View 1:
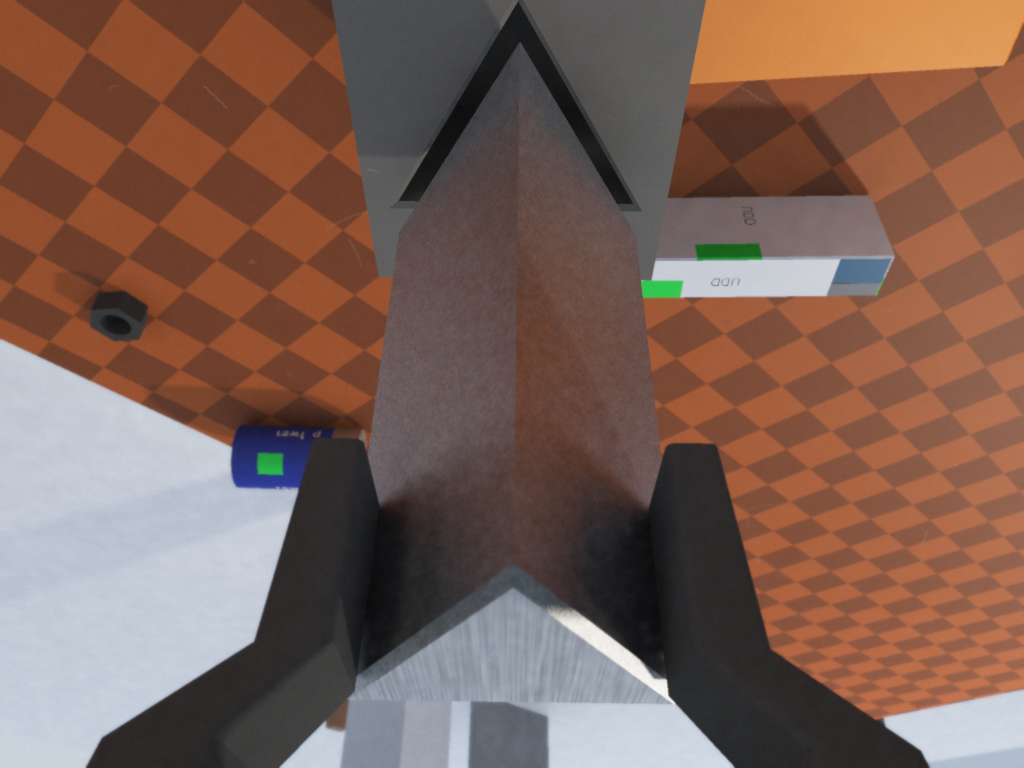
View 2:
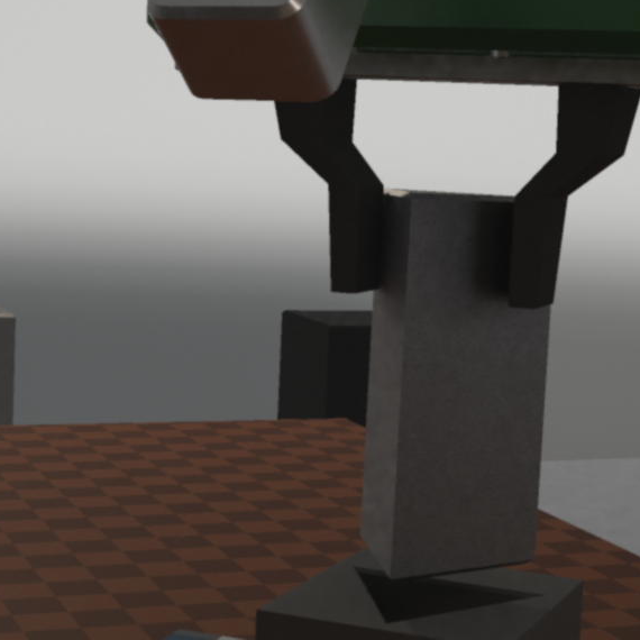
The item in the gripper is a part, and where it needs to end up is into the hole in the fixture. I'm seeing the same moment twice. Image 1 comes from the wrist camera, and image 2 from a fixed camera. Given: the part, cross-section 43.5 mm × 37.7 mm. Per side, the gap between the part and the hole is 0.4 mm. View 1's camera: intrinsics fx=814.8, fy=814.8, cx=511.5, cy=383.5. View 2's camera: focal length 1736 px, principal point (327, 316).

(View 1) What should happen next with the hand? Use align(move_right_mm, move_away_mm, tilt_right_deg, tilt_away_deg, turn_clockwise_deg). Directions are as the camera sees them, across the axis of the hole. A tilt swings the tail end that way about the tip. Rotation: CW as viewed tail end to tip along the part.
align(-0.4, 0.0, 0, -1, 0)
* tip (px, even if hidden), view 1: (518, 174)
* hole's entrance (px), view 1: (516, 148)
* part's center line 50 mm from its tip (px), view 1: (515, 411)
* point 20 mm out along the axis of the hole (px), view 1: (515, 222)
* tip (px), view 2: (427, 562)
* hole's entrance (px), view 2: (427, 593)
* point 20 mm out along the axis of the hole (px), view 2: (432, 508)
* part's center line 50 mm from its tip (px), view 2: (440, 346)
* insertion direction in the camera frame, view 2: [-0.05, 0.99, 0.11]
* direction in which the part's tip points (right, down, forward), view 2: [-0.05, 0.99, 0.09]
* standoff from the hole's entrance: 7.5 mm
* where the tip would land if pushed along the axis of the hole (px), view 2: (426, 593)
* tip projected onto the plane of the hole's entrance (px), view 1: (518, 148)
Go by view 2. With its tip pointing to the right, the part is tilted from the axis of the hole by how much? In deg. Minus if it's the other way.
0
